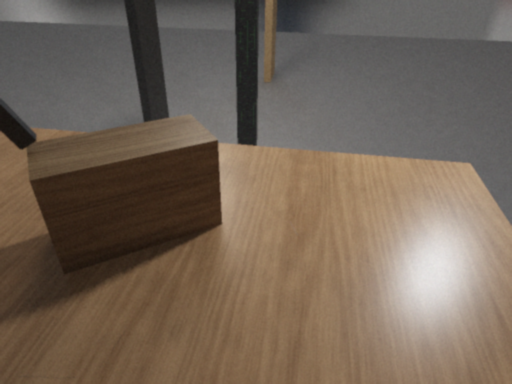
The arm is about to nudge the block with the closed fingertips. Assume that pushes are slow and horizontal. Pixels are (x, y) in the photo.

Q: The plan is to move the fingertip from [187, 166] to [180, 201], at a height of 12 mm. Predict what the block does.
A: It slides, and turns clockwise by about 15° (seen from above).
